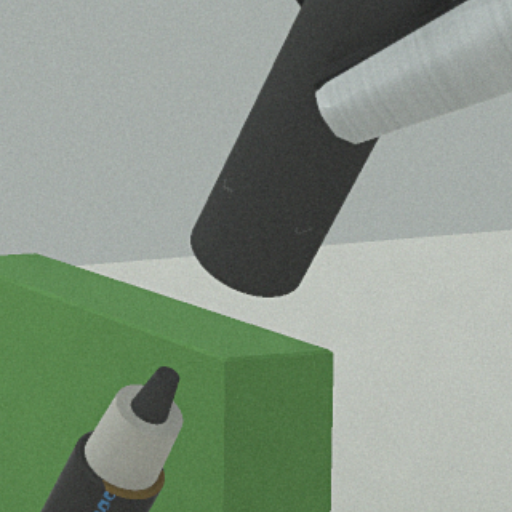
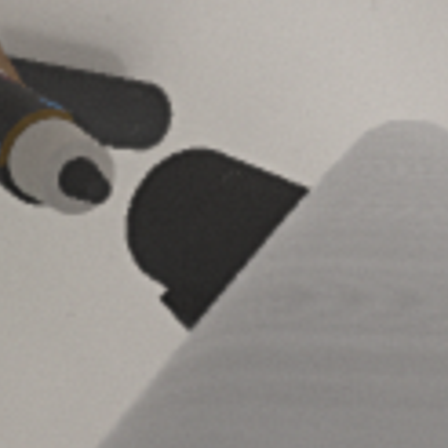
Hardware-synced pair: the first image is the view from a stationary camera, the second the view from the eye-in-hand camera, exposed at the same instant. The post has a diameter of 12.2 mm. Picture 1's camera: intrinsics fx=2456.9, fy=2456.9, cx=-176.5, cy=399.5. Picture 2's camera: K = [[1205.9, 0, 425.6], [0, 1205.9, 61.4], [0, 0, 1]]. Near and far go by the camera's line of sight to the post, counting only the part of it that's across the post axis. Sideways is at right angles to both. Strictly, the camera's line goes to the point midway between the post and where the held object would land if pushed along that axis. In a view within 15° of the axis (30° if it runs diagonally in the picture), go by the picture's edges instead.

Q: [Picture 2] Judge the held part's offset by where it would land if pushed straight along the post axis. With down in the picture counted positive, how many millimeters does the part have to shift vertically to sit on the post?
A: 4.3 mm

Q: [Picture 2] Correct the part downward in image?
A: Yes

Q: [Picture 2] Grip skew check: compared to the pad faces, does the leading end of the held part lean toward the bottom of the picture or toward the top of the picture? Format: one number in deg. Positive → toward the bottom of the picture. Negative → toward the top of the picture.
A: 0
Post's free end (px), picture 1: (168, 374)
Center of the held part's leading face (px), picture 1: (245, 257)
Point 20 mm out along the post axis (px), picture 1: (221, 276)
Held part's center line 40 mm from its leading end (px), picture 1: (360, 33)
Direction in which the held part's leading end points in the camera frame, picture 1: [-0.26, 0.69, 0.67]
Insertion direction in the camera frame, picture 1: [-0.29, 0.70, 0.65]
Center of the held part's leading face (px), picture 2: (190, 216)
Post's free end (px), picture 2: (99, 191)
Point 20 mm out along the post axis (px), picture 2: (162, 233)
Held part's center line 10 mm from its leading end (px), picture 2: (233, 238)
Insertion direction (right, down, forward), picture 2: [-0.60, -0.18, 0.78]
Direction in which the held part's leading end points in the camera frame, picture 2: [-0.63, -0.15, 0.76]
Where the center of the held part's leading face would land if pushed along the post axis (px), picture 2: (100, 160)
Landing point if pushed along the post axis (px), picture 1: (170, 394)

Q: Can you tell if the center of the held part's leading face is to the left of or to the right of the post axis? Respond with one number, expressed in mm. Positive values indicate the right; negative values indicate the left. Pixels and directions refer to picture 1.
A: 1.7

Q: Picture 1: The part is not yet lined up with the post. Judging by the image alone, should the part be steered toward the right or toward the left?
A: Toward the left

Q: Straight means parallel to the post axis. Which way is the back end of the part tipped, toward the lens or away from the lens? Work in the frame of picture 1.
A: Toward the lens

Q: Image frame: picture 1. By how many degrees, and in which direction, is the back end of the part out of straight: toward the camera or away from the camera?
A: 2°, toward the camera

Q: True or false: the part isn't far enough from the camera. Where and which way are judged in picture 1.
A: True

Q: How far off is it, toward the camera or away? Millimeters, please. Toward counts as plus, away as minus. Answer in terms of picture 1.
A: +4.0 mm
